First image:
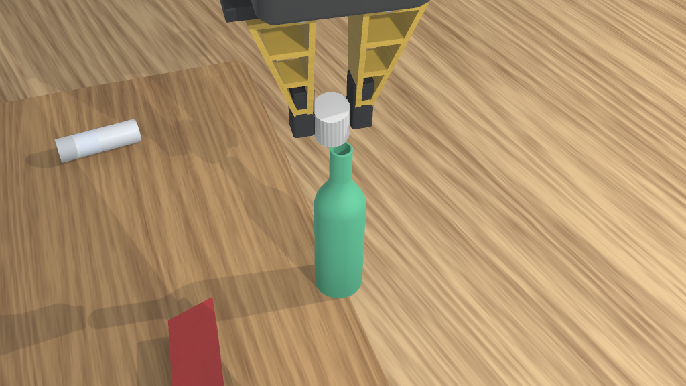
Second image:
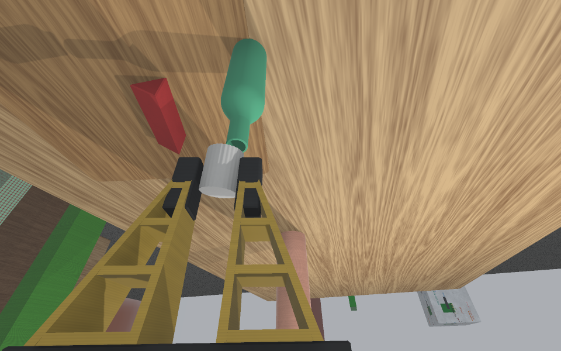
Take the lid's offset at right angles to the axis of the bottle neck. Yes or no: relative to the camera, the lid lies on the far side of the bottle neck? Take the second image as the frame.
No

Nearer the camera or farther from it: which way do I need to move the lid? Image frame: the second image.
Farther from it.

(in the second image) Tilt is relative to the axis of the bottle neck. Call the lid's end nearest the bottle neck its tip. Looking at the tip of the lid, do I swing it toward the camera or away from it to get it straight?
Away

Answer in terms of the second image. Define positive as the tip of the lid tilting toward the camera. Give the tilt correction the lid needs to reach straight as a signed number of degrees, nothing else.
-16

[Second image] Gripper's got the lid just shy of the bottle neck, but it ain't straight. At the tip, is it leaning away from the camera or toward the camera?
Toward

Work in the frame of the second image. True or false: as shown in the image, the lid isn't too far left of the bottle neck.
False
